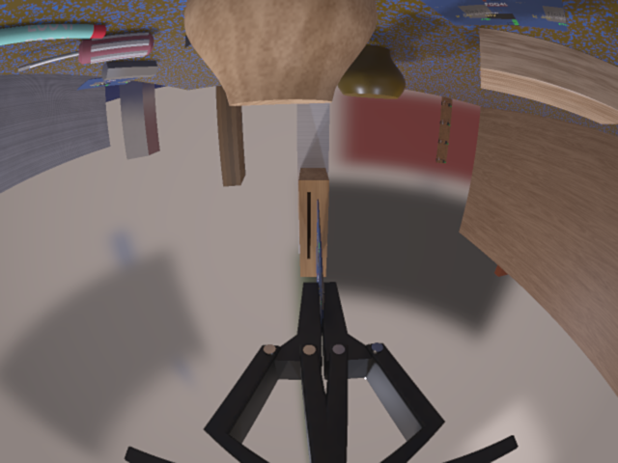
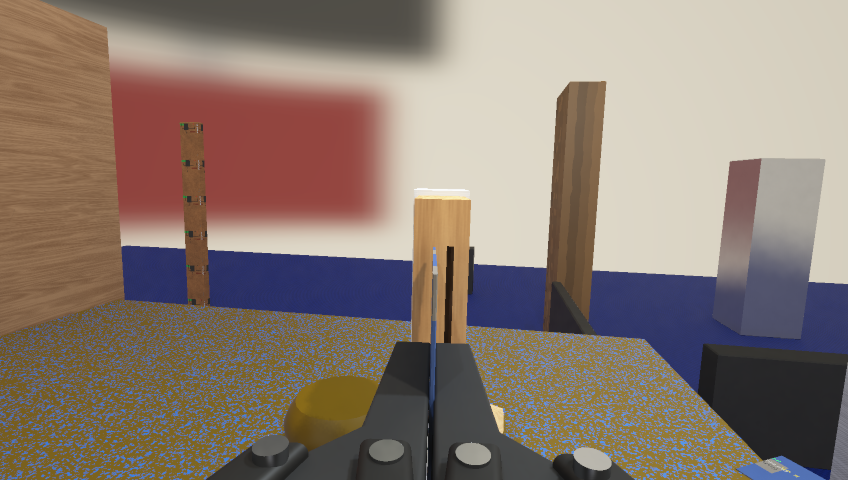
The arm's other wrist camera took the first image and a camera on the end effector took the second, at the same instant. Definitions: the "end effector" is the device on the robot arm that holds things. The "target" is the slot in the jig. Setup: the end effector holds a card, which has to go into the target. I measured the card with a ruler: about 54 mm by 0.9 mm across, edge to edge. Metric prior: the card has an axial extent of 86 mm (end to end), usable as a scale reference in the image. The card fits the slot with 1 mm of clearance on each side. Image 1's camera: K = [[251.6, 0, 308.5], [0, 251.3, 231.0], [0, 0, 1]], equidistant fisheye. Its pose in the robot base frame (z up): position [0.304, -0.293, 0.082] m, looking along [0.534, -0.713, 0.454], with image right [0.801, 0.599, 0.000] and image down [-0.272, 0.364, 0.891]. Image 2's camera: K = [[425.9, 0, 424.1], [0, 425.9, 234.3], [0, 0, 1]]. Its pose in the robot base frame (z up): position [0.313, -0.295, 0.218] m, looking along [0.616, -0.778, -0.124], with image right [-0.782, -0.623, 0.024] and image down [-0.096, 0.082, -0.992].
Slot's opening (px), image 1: (308, 227)
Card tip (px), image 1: (317, 232)
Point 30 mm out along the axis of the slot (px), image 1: (308, 248)
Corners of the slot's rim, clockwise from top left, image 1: (306, 192), (310, 192), (310, 259), (307, 259)
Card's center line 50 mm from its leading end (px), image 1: (319, 280)
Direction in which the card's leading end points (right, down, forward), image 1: [0.01, -0.54, 0.84]
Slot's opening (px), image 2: (448, 316)
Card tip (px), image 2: (432, 318)
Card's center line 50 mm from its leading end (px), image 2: (431, 360)
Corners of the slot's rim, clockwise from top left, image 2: (446, 246), (454, 246), (449, 384), (442, 384)
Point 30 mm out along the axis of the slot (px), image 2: (450, 345)
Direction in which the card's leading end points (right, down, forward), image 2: [0.02, -0.03, 1.00]
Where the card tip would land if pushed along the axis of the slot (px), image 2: (432, 313)
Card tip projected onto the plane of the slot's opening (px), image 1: (317, 229)
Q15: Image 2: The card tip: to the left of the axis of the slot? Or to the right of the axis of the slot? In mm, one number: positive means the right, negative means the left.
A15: -6
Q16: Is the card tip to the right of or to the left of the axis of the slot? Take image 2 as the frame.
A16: Left
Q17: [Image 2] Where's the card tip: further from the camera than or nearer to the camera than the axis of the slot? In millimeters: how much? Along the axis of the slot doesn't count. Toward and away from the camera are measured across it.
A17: Nearer, 1 mm
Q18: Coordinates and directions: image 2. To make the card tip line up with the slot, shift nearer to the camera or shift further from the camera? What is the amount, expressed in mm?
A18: Further, 1 mm
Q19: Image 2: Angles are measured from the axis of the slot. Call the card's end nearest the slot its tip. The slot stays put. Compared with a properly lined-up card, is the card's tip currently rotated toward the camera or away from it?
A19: The tip is rotated 6° away from the camera.
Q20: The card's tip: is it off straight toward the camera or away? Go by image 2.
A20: Away, by 6°.
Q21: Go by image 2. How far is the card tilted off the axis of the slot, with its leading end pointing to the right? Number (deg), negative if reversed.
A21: -1
